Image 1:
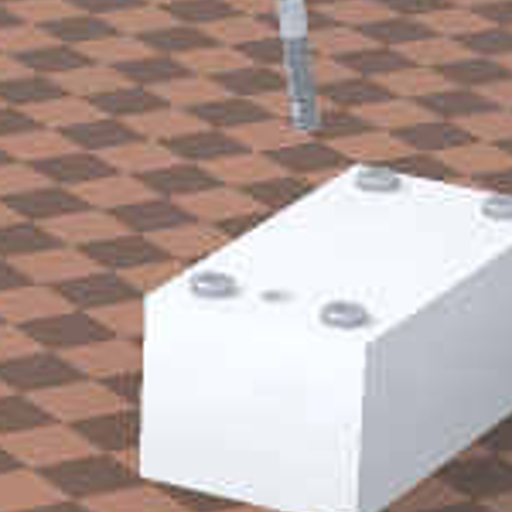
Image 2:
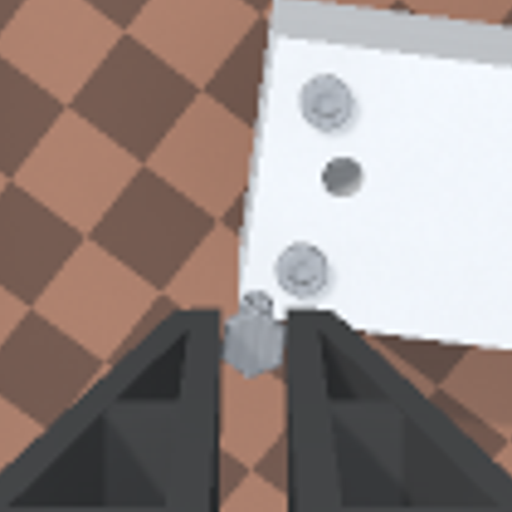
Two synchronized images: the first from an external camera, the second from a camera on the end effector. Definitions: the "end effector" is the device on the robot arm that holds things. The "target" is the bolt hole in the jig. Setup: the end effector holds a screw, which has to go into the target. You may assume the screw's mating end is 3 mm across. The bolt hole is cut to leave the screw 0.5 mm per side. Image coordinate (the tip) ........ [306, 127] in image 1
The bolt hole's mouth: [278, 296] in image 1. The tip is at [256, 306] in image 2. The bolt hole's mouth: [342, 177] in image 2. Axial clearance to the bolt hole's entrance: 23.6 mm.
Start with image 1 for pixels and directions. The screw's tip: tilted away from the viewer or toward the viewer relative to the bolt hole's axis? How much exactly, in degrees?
3° toward
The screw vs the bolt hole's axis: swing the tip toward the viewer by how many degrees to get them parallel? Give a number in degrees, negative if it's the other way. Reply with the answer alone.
-3
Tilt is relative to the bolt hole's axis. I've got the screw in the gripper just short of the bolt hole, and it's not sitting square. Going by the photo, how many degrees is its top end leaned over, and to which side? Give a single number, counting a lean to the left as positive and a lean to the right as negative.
10°
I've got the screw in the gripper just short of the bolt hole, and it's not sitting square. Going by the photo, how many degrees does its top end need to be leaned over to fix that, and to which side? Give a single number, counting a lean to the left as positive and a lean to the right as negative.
-10°
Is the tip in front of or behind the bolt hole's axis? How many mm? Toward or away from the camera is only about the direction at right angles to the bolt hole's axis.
10 mm in front
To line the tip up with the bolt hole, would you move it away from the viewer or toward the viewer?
Away
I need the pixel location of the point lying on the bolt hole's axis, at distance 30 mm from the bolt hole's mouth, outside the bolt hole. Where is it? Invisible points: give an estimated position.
[290, 43]
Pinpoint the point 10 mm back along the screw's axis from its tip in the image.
[295, 39]
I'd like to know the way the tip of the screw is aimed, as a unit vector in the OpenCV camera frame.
[0.14, 0.93, 0.34]
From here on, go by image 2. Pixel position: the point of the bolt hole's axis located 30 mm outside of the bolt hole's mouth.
[357, 271]
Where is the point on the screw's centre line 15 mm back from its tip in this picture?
[254, 333]
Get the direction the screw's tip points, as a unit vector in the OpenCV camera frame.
[0.01, -0.09, 1.00]
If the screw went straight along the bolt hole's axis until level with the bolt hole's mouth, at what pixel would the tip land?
[256, 229]
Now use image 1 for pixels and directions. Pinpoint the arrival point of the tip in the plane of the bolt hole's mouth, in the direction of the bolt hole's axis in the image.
[296, 328]
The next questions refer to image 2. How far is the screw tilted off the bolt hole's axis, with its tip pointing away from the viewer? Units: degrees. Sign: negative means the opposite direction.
10
